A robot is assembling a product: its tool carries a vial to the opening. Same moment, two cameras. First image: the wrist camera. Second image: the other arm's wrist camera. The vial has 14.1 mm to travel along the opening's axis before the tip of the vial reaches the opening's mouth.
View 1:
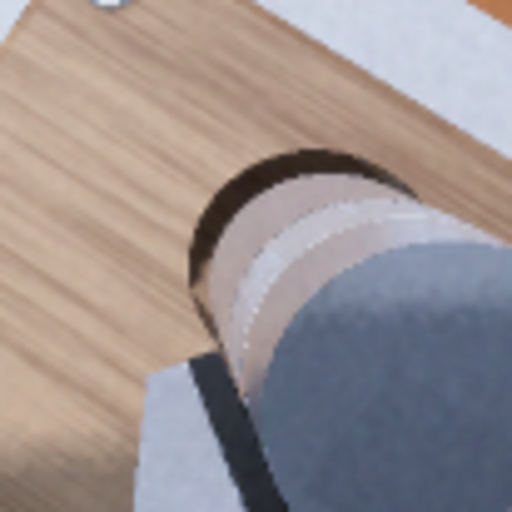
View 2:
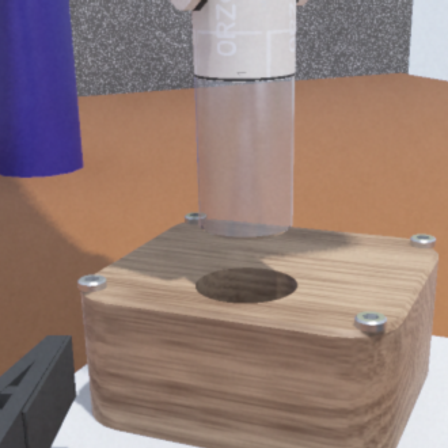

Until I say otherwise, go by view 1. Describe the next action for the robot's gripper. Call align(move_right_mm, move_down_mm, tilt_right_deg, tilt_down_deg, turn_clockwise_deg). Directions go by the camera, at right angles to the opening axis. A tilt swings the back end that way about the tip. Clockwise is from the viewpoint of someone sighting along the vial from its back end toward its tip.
align(0.0, -0.2, 0, 0, 0)
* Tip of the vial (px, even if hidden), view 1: (329, 287)
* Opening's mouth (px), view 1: (314, 269)
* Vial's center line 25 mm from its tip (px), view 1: (362, 323)
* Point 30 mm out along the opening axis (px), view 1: (349, 307)
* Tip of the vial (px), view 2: (245, 227)
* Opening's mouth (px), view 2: (246, 284)
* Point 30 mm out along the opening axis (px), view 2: (245, 159)
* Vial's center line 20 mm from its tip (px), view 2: (245, 140)
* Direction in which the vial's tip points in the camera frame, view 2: [0.01, 0.92, 0.40]
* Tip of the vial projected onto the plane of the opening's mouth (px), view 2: (246, 284)
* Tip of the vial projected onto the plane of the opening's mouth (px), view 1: (314, 271)
